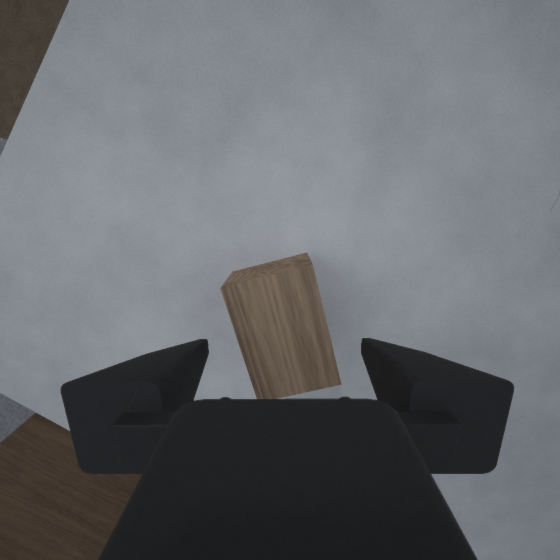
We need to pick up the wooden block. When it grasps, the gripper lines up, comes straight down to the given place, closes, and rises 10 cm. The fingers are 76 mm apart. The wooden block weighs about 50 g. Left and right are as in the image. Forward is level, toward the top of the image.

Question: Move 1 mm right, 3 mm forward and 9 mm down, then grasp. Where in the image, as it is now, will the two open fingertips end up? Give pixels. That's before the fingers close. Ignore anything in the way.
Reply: (213, 333) and (357, 332)

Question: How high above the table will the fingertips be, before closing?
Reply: 16 mm

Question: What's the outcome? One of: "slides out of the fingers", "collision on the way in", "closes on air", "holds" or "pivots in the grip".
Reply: holds
